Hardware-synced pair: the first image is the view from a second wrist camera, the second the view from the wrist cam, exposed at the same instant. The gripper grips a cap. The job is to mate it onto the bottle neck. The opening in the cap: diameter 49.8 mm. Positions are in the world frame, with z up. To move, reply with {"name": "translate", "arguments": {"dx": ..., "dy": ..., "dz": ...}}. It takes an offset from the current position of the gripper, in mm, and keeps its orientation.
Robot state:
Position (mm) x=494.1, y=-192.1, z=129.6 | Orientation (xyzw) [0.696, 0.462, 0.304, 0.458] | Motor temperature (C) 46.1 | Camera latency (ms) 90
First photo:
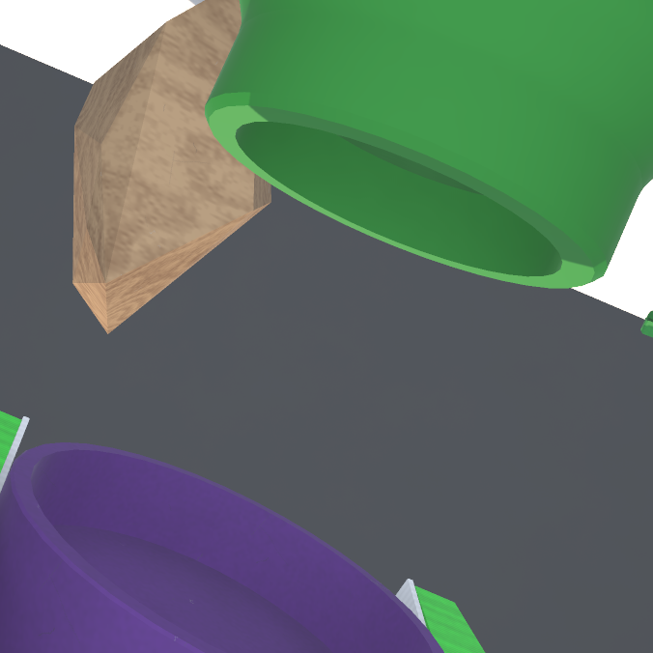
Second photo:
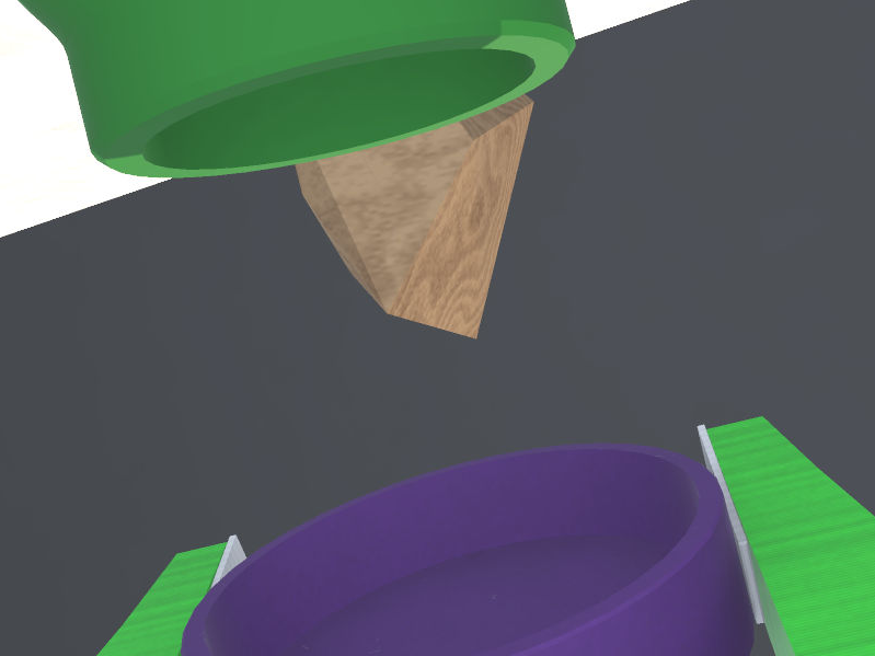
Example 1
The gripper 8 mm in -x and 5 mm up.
{"name": "translate", "arguments": {"dx": -8.0, "dy": 0.0, "dz": 5.0}}
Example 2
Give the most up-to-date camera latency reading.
90 ms
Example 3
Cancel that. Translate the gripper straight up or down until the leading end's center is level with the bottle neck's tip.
{"name": "translate", "arguments": {"dx": 0.0, "dy": 0.0, "dz": -44.2}}
